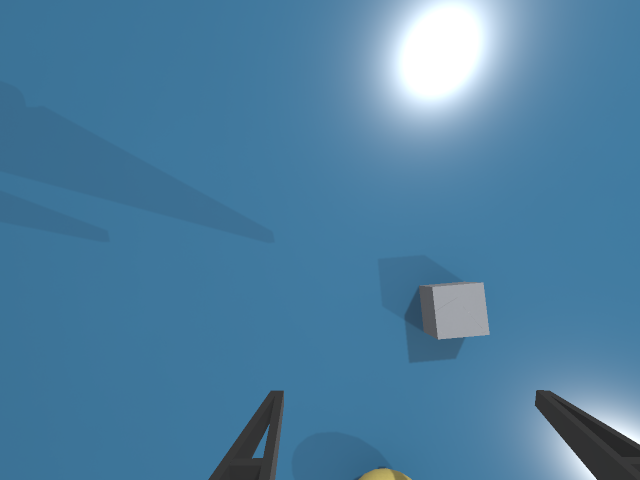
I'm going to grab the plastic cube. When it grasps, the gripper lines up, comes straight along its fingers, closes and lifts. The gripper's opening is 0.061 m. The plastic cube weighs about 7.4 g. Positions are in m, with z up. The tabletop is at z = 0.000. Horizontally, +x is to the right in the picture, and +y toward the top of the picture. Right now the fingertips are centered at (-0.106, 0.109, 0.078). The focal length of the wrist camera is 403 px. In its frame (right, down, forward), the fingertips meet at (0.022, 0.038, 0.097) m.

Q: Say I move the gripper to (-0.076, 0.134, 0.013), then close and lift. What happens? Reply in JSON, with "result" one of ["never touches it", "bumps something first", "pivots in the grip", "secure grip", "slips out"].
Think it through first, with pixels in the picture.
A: Open fingertips: (370, 287) and (519, 288)
Their height above the table: 0.013 m
Way in: clear.
The fingers overlap it by 0.008 m from their tips.
Width at the pads: 0.020 m
Once gripped, the pads press on it head-on.
Weight: about 7.4 g
Center of mass: (452, 308)
The pads can hold that.
Answer: {"result": "secure grip"}

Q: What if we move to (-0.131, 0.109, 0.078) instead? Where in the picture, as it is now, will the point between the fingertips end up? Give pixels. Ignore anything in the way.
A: (307, 398)

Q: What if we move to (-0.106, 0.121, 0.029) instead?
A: (378, 322)
